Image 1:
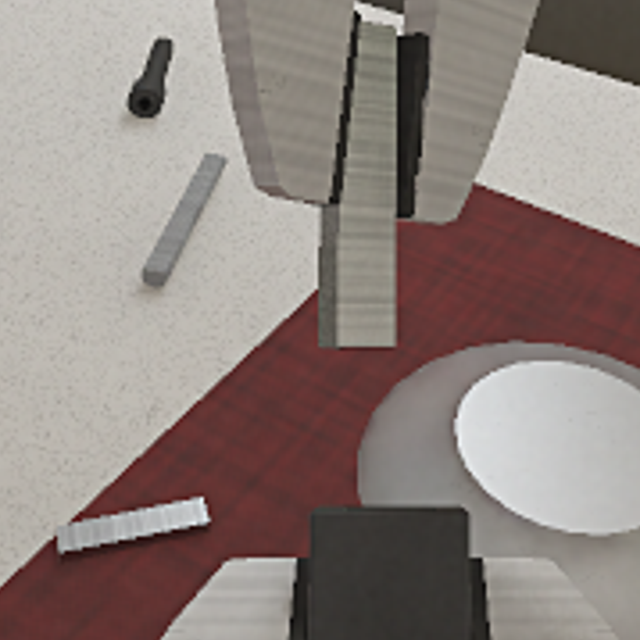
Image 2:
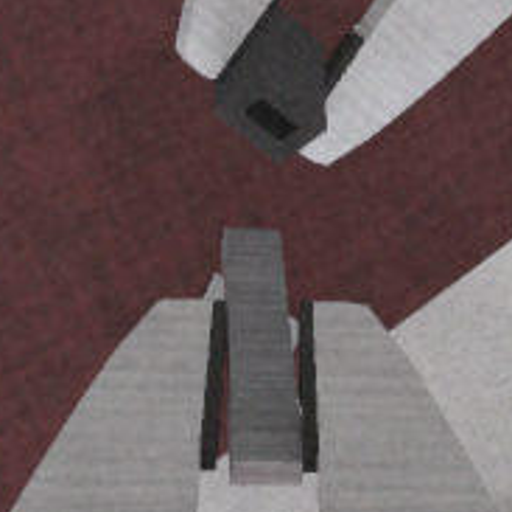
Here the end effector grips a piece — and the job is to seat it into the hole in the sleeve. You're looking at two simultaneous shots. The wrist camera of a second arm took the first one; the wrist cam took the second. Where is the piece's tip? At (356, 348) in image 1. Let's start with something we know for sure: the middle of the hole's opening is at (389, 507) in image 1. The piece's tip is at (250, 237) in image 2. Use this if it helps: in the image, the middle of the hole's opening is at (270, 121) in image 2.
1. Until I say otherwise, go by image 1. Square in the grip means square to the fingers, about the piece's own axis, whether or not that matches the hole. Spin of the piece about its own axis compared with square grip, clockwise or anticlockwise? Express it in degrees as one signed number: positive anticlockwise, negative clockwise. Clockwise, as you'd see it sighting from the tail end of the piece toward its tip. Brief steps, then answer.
Across its tip, its midline runs from (327, 349) to (385, 347)
Square in the fingers, that would run from (329, 349) to (382, 347)
So it's rolled about 6° clockwise
Answer: -6
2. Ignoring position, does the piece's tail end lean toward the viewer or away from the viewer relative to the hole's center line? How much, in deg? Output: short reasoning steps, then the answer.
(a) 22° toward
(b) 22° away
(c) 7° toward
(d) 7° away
If it were straight, the piece would be seen about 94° from end-on
It's seen about 87° from end-on
Its tail end leans 94 - 87 = 7° toward the viewer, so its tip points away from the viewer
Answer: c
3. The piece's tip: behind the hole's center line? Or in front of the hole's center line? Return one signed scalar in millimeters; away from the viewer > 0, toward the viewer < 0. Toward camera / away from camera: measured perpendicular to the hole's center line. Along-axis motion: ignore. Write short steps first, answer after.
Image 1: tip at (356, 348), hole at (389, 507)
Image 2: tip at (250, 237), hole at (270, 121)
Let g be the gap along the axis, d the offset away from image 1's camera, and s the offset to the right in image 1
s ≈ -4.0 mm
In image 1 it looks 18.4 mm out along the axis: 1.0 g + 0.05 d = 18.4
In image 2 it looks -3.0 mm across the axis (right is positive): -0.7 d - 0.72 s = -3.0
Solving: g = 18.0 mm, d = 8.4 mm
Answer: 8.4
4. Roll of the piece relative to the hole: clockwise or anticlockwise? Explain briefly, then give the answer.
Across its tip, its midline runs from (327, 349) to (385, 347)
Matched to the hole, that would run from (320, 348) to (393, 348)
So it's rolled about 39° anticlockwise
Answer: anticlockwise
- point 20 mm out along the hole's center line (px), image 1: (389, 326)
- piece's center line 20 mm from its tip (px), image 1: (358, 186)
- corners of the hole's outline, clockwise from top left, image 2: (242, 113), (261, 99), (298, 129), (280, 143)
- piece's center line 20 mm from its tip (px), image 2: (257, 336)
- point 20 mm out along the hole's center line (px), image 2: (269, 207)
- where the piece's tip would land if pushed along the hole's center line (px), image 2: (253, 158)
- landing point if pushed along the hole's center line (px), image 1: (355, 504)
